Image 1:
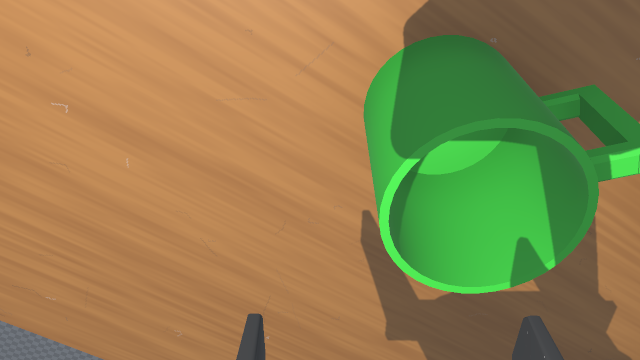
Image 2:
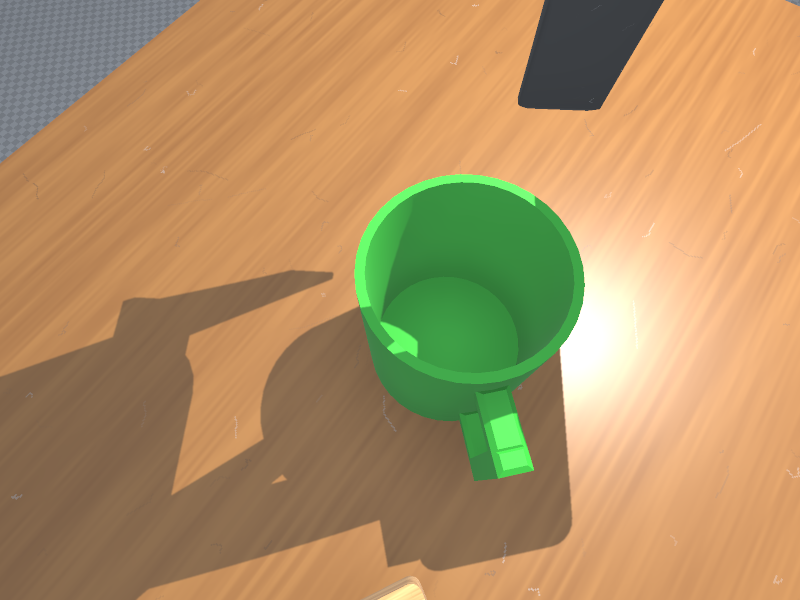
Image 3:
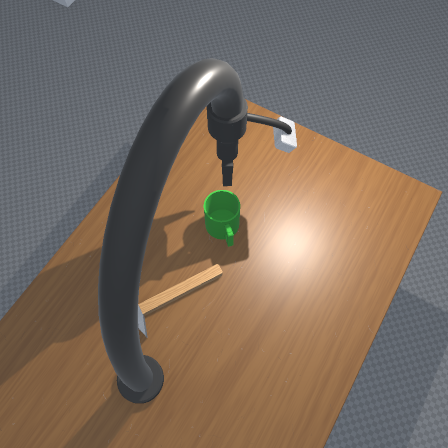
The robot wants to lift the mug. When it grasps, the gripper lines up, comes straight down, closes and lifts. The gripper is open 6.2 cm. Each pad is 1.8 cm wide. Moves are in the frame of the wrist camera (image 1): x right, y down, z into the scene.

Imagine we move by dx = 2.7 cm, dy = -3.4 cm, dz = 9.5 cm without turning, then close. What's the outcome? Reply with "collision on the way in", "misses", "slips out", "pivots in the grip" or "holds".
holds

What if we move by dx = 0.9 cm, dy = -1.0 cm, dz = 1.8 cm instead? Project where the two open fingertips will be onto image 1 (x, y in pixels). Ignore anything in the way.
(304, 279) and (526, 281)
